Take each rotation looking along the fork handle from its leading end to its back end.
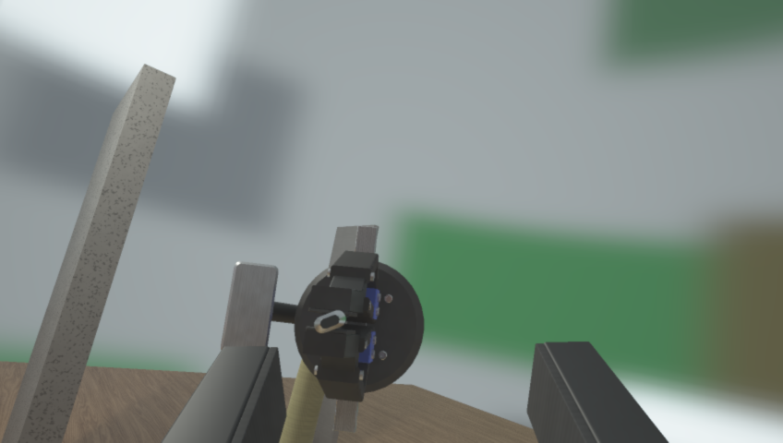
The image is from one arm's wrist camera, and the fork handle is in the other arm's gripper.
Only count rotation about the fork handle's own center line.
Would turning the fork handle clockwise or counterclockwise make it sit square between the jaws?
clockwise
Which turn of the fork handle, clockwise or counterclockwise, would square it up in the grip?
clockwise
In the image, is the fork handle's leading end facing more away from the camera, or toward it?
toward
